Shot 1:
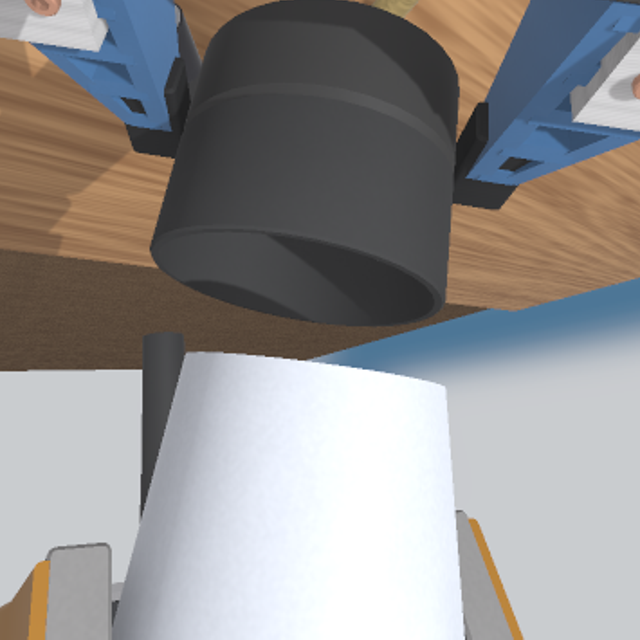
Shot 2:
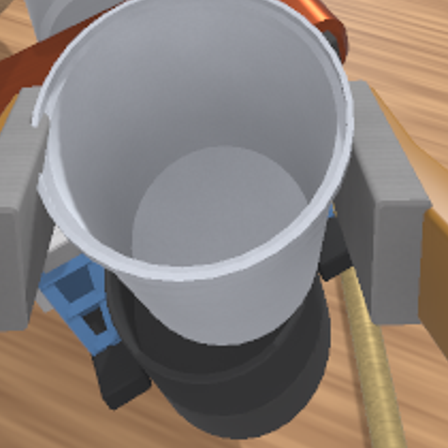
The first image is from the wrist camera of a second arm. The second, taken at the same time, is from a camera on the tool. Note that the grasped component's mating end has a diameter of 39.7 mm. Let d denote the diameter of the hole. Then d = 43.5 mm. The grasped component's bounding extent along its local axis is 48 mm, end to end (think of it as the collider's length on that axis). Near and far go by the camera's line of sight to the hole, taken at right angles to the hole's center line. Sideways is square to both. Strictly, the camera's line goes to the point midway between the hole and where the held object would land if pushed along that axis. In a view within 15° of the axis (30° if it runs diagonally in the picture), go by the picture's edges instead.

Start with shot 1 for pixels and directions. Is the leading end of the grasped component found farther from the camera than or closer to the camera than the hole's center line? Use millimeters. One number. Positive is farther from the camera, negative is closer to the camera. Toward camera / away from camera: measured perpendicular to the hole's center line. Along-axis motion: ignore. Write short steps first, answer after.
Shot 1: leading end at (311, 372), hole at (292, 286)
Shot 2: leading end at (222, 234), hole at (205, 257)
Let g be the gap along the axis, d the offset away from shot 1's camera, and s the offset to the right in shot 1
s ≈ 5.2 mm
In shot 1 it looks 12.5 mm out along the axis: 0.96 g + 0.27 d - 0.01 s = 12.5
In shot 2 it looks 2.1 mm out along the axis: 0.45 g - 0.89 d = 2.1
Solving: g = 12.0 mm, d = 3.7 mm
Final answer: 3.7
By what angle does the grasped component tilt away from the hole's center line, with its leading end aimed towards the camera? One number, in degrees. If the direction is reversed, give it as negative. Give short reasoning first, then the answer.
Leading end at (311, 372)
30 mm back along its center line: (290, 594)
If it were straight, that would be at (277, 596)
The difference has a component of 3.7 px farther from the camera
At about 1.58 px/mm, that's 3.7 / 1.58 = 2.3 mm
Its back end leans asin(2.3 / 30) = 4° that way, so its leading end points closer to the camera
Final answer: 4
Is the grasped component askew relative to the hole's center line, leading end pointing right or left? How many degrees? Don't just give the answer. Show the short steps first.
Leading end at (311, 372)
30 mm back along its center line: (290, 594)
If it were straight, that would be at (277, 596)
The difference has a component of 13.1 px right
At about 7.39 px/mm, that's 13.1 / 7.39 = 1.8 mm
Its back end leans asin(1.8 / 30) = 3° that way, so its leading end points left
Final answer: 3 degrees left
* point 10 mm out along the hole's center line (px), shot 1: (281, 349)
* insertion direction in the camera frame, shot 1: [0.19, -0.90, 0.39]
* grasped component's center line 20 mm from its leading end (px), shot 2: (209, 188)
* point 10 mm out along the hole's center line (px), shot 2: (194, 236)
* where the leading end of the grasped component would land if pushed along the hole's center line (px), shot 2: (233, 259)
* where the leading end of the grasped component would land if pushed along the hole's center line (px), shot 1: (323, 298)
